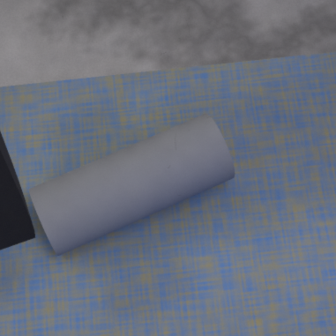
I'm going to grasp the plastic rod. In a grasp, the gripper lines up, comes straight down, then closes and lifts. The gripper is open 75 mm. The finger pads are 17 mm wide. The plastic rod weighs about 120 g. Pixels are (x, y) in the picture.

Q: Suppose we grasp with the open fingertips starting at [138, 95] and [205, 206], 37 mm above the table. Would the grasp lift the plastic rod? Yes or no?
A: No
